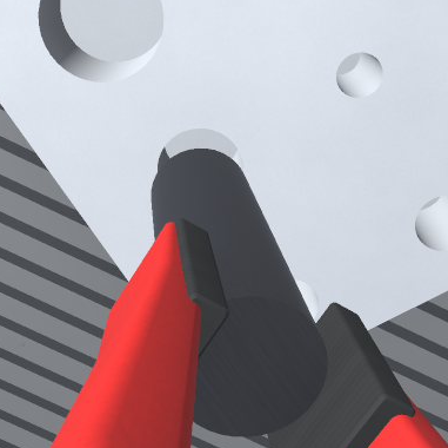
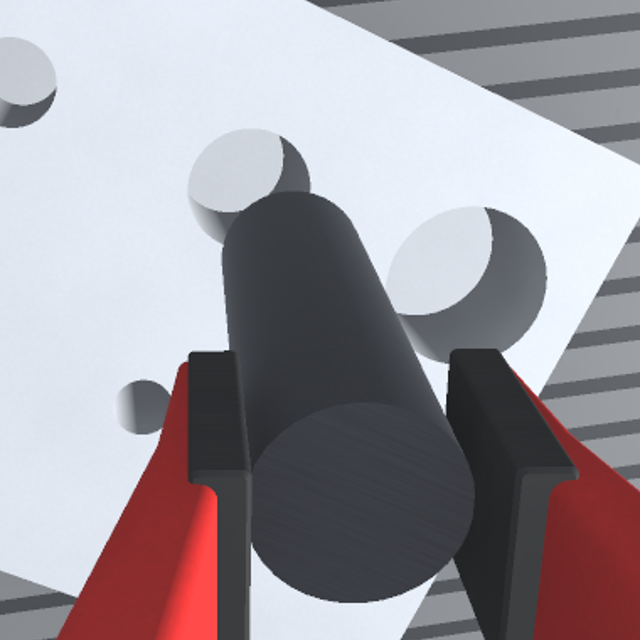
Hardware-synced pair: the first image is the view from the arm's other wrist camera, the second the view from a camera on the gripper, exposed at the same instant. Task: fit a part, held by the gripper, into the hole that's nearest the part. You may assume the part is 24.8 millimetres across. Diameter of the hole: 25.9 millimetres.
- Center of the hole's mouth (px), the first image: (200, 169)
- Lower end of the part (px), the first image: (199, 195)
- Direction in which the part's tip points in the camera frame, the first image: [-0.01, -0.31, 0.95]
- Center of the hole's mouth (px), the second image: (249, 189)
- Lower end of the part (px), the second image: (291, 257)
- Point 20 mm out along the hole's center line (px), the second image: (264, 212)
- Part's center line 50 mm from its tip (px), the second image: (326, 387)
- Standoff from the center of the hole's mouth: 35 mm
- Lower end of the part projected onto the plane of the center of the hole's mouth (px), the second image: (261, 210)
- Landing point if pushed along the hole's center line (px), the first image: (201, 153)
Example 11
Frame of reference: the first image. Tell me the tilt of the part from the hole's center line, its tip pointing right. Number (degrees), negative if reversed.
-6.0
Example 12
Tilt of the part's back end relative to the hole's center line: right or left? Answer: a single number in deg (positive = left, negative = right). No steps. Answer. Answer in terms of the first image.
-6.0
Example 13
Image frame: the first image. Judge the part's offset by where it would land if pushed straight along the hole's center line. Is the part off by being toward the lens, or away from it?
Toward the lens, 5 mm.
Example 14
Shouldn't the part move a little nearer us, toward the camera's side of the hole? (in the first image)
No
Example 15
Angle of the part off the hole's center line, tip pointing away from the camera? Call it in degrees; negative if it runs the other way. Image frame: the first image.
+0.7
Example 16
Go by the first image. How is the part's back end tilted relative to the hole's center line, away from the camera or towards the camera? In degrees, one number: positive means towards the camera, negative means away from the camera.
+0.7
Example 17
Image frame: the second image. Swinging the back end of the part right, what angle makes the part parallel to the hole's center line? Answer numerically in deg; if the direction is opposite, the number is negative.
+4.8
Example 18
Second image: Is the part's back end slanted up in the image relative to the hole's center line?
No
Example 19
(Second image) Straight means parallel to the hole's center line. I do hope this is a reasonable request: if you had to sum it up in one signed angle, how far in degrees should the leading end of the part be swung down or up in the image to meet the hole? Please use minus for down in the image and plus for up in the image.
-3.6°
